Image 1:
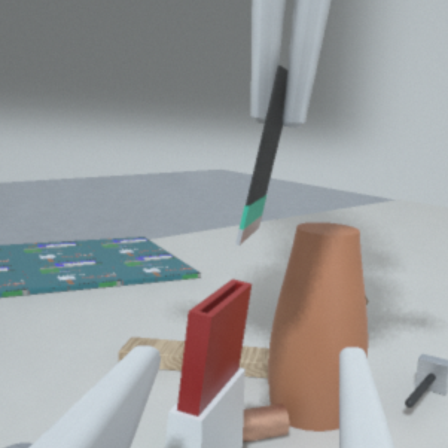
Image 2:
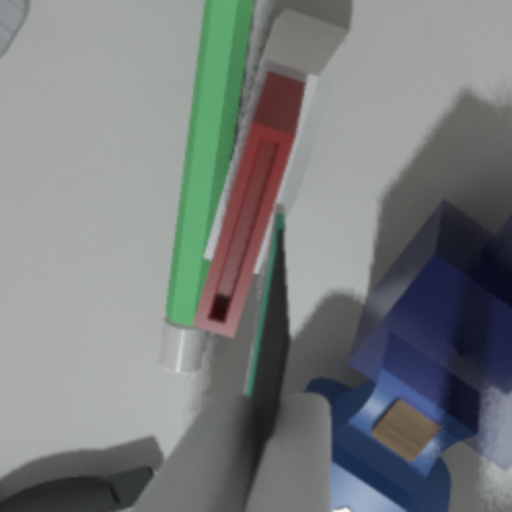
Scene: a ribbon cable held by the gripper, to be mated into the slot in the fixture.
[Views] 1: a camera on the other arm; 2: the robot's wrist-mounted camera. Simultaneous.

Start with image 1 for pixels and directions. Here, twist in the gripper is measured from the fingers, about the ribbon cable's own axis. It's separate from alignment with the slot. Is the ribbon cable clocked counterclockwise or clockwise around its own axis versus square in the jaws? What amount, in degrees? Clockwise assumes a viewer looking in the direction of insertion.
12° clockwise
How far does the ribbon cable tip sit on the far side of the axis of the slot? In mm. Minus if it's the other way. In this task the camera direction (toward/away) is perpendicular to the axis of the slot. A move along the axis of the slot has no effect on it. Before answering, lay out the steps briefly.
Image 1: tip at (248, 235), slot at (222, 296)
Image 2: tip at (263, 303), slot at (242, 234)
Let g be the gap along the axis, d the offset away from image 1's camera, and s the offset to the right in image 1
s ≈ 4.6 mm
In image 1 it looks 17.2 mm out along the axis: 0.94 g + 0.34 d = 17.2
In image 2 it looks 8.1 mm out along the axis: 0.38 g - 0.89 d - 0.25 s = 8.1
Solving: g = 19.1 mm, d = -2.2 mm
Final answer: -2.2
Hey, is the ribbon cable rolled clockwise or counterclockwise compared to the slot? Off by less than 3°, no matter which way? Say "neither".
Counterclockwise
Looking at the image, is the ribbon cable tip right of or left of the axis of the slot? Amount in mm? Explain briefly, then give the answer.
Tip at (248, 235), slot at (222, 296)
Gap along the axis ≈ 19.2 mm
Pushed straight in, it lands at (238, 301)
Its miss has a component of 16.2 px right
Scale that way ≈ 3.56 px/mm
Offset = 16.2 / 3.56 = 4.6 mm
Final answer: 4.6 mm right
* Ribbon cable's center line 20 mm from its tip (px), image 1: (265, 162)
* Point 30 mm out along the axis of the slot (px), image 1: (237, 191)
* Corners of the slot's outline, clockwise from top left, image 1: (199, 310), (236, 282), (243, 283), (207, 312)
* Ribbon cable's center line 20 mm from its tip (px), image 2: (263, 367)
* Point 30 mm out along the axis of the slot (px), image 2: (219, 321)
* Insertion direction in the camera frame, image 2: [-0.01, -0.44, 0.90]
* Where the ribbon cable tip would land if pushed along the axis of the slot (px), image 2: (273, 249)
